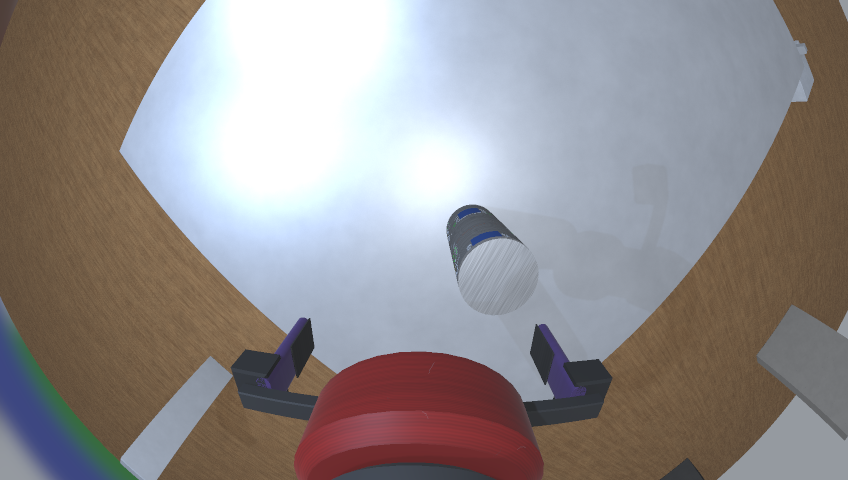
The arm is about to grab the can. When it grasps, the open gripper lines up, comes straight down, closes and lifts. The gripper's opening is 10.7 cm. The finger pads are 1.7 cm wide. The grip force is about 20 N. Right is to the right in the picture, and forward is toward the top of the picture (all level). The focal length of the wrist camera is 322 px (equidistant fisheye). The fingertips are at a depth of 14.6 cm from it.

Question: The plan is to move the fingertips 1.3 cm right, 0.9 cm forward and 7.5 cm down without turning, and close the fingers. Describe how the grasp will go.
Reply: A finger hits the can on the way in.
